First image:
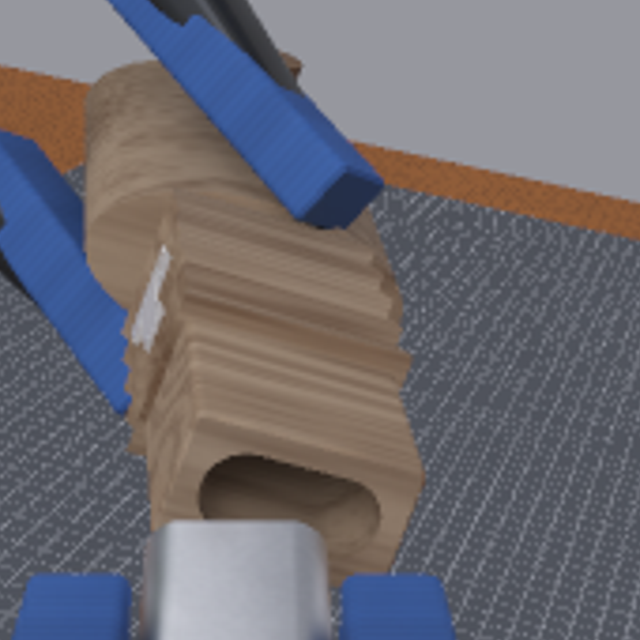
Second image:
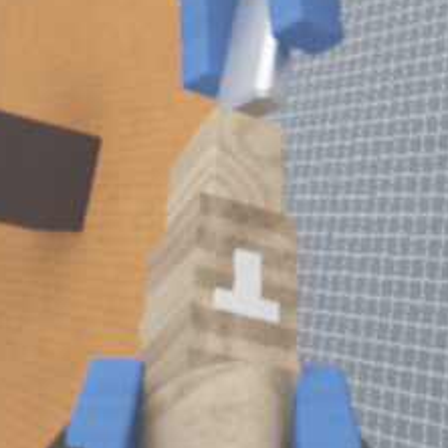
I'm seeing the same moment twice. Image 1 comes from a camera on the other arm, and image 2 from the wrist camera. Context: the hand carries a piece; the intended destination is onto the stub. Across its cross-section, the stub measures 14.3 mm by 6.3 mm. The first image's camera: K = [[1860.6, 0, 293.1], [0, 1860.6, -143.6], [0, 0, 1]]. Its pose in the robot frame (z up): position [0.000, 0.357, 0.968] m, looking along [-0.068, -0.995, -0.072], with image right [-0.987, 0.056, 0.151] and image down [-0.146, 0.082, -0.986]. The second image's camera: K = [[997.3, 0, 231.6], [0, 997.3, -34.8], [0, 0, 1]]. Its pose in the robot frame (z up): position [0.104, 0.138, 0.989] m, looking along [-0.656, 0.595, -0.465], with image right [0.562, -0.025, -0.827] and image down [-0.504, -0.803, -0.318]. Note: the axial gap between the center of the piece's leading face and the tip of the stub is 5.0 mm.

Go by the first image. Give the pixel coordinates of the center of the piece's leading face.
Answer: [290, 507]
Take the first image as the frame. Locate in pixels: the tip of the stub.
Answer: [236, 546]
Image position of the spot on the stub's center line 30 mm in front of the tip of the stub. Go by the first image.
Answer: [239, 336]
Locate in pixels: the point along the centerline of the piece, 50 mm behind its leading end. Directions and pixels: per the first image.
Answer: [239, 245]
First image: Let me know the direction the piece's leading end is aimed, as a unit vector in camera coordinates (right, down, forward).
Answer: [0.11, 0.22, -0.97]
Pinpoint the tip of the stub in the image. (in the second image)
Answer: [248, 113]
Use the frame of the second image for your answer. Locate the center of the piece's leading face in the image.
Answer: [226, 147]
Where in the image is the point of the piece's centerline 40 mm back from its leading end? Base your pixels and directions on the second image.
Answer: [211, 396]
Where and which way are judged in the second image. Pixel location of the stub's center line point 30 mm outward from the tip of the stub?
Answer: [215, 282]
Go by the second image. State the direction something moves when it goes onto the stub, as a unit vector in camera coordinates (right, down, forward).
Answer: [0.17, -0.71, 0.69]
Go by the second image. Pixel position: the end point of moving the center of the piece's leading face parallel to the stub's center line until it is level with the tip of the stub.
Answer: [231, 122]
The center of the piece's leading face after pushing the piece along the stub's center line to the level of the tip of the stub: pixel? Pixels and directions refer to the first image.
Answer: [291, 548]
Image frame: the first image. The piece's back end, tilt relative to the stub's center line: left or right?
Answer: left
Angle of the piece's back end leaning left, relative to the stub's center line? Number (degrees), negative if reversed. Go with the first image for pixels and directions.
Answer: 5.2
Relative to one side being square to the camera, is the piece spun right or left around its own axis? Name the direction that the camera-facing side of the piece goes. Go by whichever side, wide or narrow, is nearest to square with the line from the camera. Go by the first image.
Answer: right
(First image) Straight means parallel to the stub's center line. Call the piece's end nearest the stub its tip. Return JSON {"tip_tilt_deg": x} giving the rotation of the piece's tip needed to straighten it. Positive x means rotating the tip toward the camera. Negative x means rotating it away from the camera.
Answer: {"tip_tilt_deg": -4.8}
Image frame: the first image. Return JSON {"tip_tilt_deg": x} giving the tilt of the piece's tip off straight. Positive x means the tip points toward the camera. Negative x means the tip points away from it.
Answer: {"tip_tilt_deg": 4.8}
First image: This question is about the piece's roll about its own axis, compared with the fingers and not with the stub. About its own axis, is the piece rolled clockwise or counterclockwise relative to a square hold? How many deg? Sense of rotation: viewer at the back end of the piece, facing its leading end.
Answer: clockwise, 22.3°
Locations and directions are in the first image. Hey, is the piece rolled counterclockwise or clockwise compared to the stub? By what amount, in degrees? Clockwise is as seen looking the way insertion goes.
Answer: counterclockwise, 18.9°
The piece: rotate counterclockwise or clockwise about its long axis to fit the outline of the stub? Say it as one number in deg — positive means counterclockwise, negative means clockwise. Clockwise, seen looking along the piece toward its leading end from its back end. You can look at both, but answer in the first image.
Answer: -18.9
